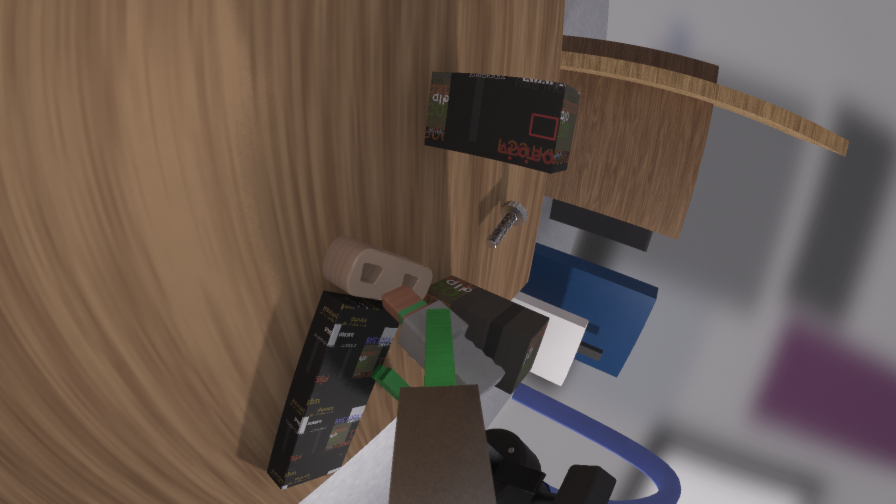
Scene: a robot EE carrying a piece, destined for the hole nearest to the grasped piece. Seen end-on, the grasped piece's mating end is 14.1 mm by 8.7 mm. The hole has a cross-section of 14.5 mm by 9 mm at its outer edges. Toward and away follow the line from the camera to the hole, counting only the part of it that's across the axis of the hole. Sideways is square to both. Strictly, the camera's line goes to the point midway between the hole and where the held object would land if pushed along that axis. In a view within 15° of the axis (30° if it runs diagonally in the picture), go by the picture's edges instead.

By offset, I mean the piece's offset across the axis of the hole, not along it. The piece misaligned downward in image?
Yes
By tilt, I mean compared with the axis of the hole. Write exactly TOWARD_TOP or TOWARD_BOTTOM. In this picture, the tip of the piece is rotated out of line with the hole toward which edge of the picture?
TOWARD_TOP
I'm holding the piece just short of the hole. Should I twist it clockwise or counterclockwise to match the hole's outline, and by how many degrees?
Clockwise, 33 degrees.
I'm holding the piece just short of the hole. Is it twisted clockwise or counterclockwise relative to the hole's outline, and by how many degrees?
Counterclockwise, 33 degrees.
